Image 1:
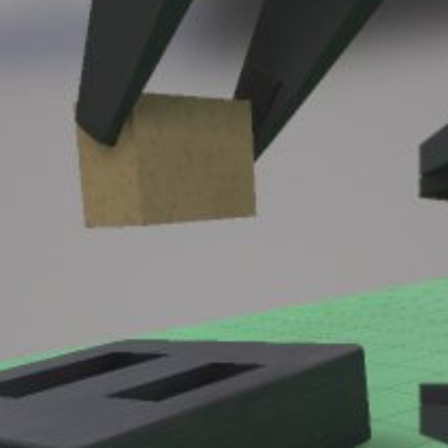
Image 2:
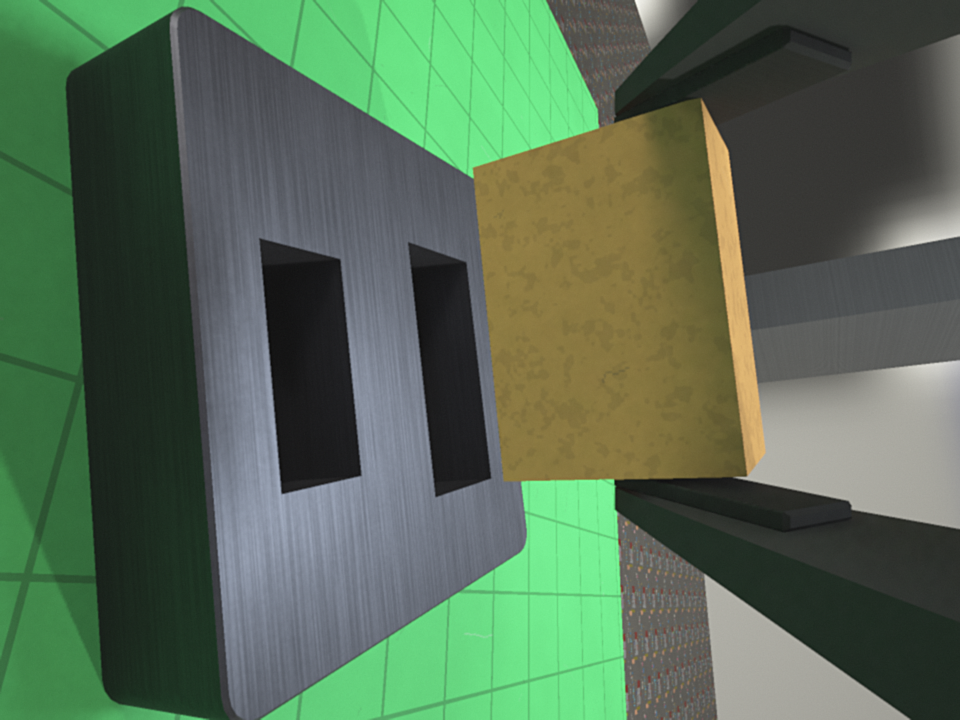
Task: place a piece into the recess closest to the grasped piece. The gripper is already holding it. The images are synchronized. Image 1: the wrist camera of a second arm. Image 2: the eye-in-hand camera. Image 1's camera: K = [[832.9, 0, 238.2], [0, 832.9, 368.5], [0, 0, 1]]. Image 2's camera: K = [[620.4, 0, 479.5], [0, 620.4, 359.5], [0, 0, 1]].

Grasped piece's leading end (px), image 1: (174, 221)
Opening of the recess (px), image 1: (188, 380)
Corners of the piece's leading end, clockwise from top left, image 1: (84, 228), (200, 218), (256, 216), (142, 226)
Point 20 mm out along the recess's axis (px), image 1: (179, 308)
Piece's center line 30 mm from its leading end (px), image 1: (165, 103)
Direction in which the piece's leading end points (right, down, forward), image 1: [0.06, 0.98, 0.20]
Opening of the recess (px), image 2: (313, 365)
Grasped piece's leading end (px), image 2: (521, 326)
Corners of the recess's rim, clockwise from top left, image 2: (259, 238), (340, 258), (361, 475), (281, 494)
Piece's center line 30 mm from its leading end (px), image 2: (732, 292)
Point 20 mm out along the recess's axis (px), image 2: (403, 349)
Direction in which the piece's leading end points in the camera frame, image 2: [-0.86, 0.11, 0.49]
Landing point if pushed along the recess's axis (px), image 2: (305, 365)
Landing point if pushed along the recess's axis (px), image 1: (194, 380)
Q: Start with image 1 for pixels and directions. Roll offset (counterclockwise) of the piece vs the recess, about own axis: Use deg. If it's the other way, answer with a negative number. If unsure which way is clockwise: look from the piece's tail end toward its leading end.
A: 1
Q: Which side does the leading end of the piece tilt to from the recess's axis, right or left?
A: Left
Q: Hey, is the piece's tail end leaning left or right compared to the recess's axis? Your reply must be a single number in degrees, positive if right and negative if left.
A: 3
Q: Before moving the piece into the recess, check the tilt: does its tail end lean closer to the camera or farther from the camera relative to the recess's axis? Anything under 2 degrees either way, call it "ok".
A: ok
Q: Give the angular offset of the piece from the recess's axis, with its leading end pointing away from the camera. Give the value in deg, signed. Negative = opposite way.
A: 1
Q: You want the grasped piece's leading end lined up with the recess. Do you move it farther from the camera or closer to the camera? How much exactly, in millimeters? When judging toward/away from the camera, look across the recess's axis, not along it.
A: Farther, 1.6 mm
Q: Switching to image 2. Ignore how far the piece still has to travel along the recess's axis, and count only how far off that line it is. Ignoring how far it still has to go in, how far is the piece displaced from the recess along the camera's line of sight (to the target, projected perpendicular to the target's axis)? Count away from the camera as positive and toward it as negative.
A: -2.3 mm
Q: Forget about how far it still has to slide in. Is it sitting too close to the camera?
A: Yes
